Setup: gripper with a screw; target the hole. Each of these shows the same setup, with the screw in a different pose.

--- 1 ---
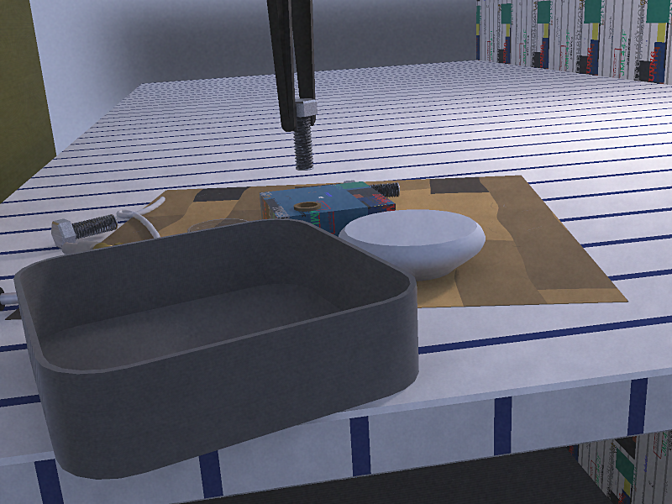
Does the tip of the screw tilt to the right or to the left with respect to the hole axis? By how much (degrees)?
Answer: 0°
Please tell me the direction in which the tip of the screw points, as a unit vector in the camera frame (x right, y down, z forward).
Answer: [0.06, 0.95, 0.30]

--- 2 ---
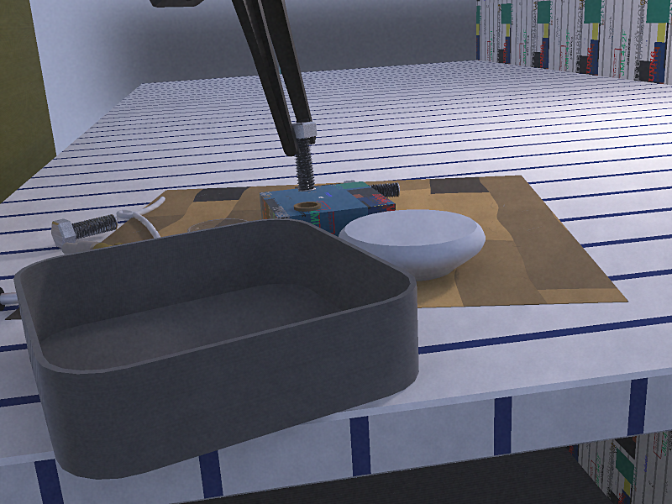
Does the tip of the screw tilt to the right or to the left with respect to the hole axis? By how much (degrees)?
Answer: 2° right
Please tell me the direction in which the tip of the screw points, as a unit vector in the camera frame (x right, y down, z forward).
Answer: [0.10, 0.97, 0.20]

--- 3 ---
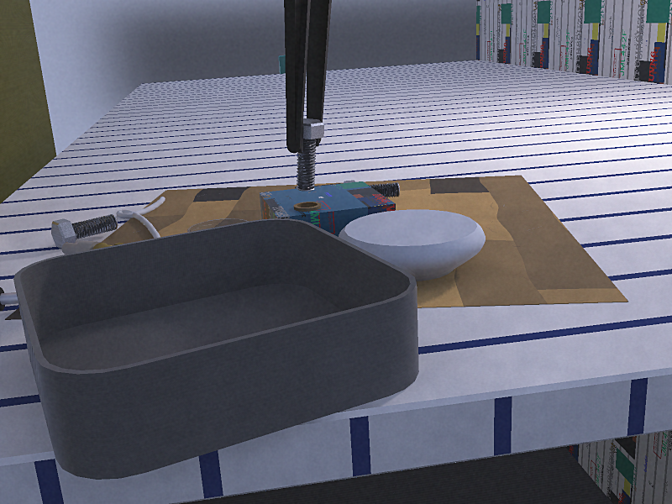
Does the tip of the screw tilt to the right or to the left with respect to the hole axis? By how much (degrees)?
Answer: 6° left
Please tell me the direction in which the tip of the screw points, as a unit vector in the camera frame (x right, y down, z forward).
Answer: [-0.04, 0.93, 0.35]

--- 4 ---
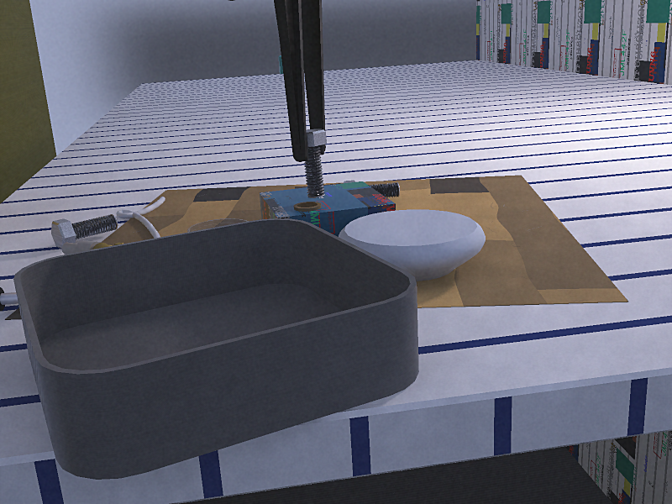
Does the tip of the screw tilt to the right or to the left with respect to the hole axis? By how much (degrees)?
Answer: 2° right
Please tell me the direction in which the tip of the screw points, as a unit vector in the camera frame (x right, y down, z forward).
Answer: [0.09, 0.96, 0.26]

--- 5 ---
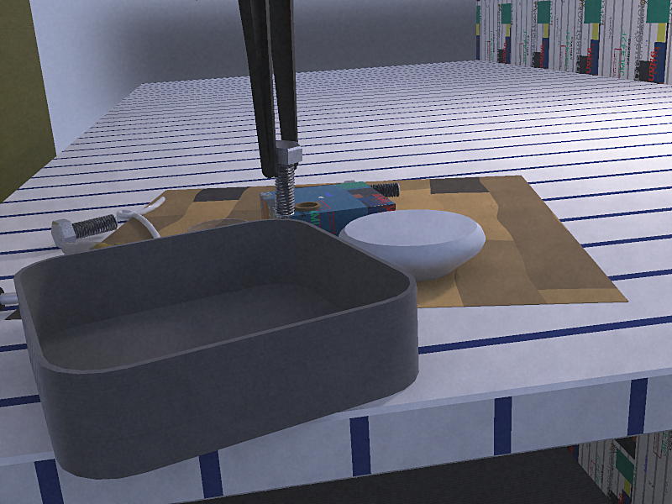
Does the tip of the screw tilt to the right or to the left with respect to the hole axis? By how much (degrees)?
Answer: 4° left
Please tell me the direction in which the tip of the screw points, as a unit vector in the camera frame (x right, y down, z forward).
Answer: [-0.03, 0.91, 0.41]

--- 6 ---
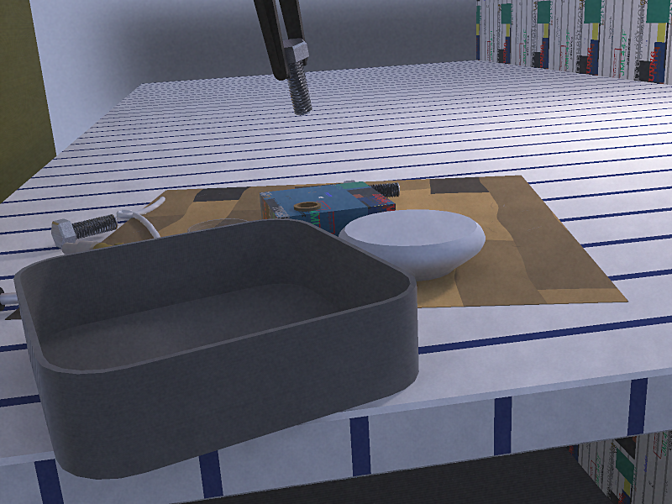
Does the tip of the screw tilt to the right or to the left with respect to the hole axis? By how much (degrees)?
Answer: 8° right
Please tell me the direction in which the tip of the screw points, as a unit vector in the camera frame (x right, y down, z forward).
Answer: [0.18, 0.84, 0.51]

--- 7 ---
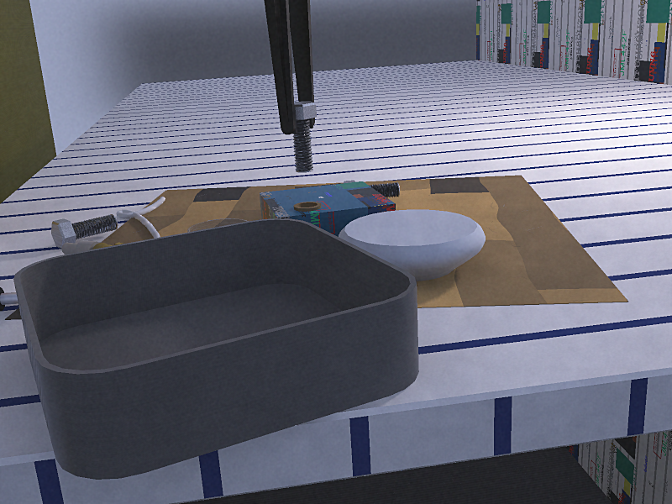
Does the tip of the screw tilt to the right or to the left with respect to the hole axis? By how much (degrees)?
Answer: 0°
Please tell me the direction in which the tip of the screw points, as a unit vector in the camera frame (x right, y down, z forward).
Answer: [0.06, 0.95, 0.31]
